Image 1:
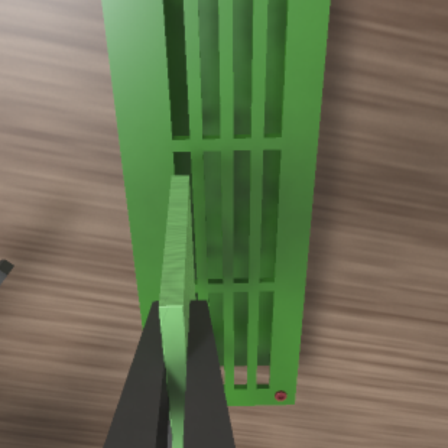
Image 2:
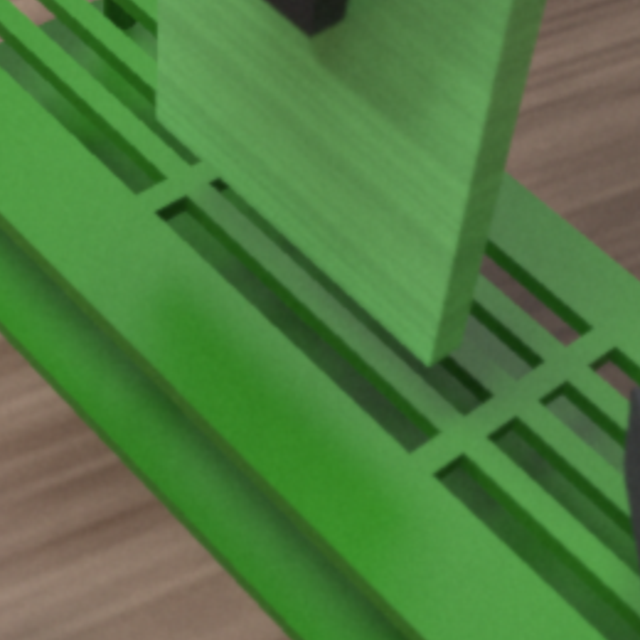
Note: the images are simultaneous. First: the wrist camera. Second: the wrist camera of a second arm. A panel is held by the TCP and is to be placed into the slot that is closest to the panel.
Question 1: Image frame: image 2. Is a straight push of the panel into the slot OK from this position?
Yes. It's lined up and straight, so slide it straight in.
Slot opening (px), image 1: [186, 223]
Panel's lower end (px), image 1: [184, 248]
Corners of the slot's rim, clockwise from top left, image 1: [172, 152], [190, 151], [197, 284], [181, 284]
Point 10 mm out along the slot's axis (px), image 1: [185, 241]
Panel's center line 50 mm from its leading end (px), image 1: [178, 377]
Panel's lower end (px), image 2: [301, 229]
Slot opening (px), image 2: [292, 317]
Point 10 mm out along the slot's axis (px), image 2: [299, 256]
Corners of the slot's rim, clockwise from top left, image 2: [153, 212], [186, 194], [442, 432], [409, 454]
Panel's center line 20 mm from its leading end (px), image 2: [318, 81]
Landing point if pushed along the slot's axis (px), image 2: [292, 317]
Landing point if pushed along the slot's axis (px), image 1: [186, 223]
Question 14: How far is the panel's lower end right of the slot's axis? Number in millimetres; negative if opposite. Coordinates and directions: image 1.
0.0
